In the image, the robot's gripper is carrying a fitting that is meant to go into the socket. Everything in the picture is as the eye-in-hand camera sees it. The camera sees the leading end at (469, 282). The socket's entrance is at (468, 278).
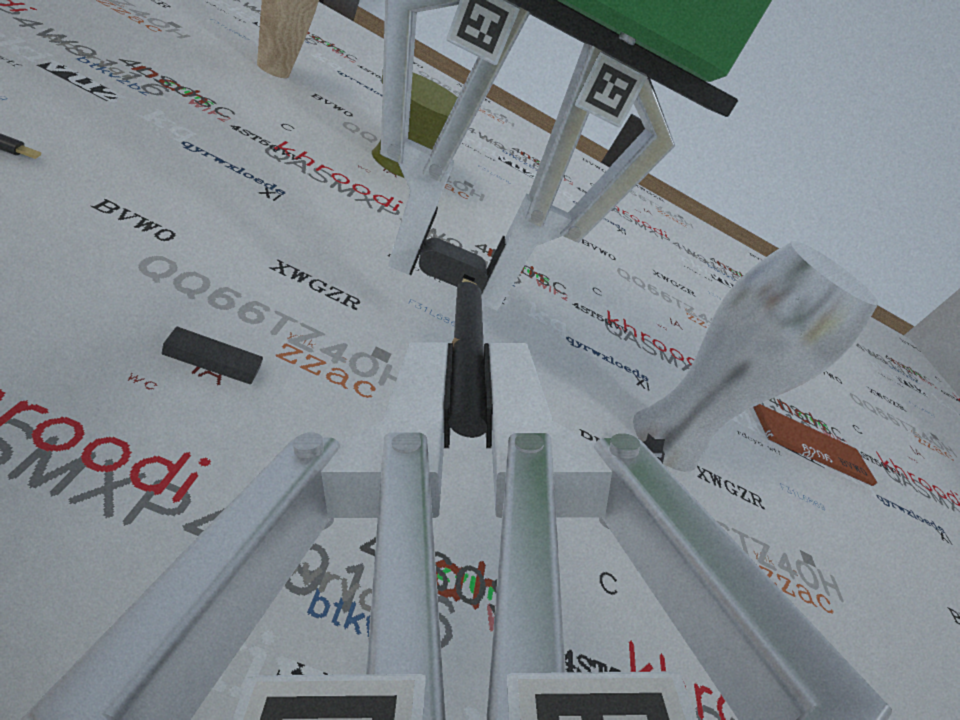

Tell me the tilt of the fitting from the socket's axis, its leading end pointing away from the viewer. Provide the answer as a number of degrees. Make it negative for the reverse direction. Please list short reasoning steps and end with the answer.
Leading end at (469, 282)
50 mm back along its center line: (468, 367)
If it were straight, that would be at (468, 367)
The difference has a component of 0.1 px toward the viewer
At about 4.12 px/mm, that's 0.1 / 4.12 = 0.0 mm
Its back end leans asin(0.0 / 50) = 0° that way
Final answer: 0
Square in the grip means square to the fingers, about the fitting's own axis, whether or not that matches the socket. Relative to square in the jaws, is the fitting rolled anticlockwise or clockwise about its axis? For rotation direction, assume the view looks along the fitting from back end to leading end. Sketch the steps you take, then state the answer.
Across its leading end, its midline runs from (462, 280) to (475, 285)
Square in the fingers, that would run from (462, 282) to (476, 282)
So it's rolled about 23° clockwise
Final answer: Clockwise
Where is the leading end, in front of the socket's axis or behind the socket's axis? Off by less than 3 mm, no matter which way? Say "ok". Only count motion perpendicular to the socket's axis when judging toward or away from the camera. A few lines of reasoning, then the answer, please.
Leading end at (469, 282), socket at (468, 278)
Gap along the axis ≈ 43.9 mm
Pushed straight in, it lands at (469, 238)
Its miss has a component of 39.6 px toward the viewer
Scale that way ≈ 2.66 px/mm
Offset = 39.6 / 2.66 = 14.9 mm
Final answer: In front
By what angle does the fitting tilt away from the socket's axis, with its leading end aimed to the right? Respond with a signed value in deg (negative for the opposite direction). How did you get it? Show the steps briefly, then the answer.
Leading end at (469, 282)
50 mm back along its center line: (468, 367)
If it were straight, that would be at (468, 367)
The difference has a component of 0.2 px to the left
At about 4.73 px/mm, that's 0.2 / 4.73 = 0.0 mm
Its back end leans asin(0.0 / 50) = 0° that way
Final answer: 0
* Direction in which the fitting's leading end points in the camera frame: [-0.02, -0.48, 0.88]
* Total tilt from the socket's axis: 0°
